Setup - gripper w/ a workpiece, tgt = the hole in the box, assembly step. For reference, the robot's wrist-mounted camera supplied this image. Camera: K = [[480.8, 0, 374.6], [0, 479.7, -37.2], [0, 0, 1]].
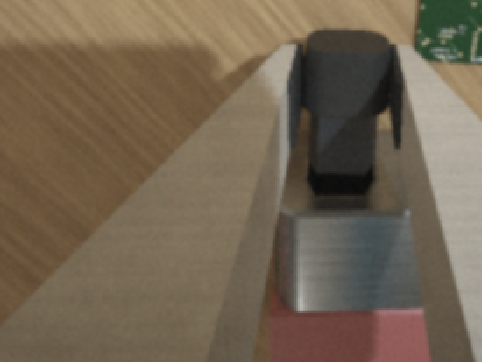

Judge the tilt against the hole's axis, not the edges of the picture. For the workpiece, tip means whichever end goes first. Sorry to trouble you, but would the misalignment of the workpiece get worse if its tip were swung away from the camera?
No

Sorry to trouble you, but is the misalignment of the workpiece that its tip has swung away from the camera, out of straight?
No

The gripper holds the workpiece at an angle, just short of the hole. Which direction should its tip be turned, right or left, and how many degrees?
Right, 2 degrees

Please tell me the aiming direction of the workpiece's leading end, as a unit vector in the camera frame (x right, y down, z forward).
[-0.07, 0.98, 0.20]

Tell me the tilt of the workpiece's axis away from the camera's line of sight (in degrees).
56°

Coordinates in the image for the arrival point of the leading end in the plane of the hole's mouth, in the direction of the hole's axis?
[341, 176]

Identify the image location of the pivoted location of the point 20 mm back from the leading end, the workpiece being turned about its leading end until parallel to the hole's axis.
[342, 91]
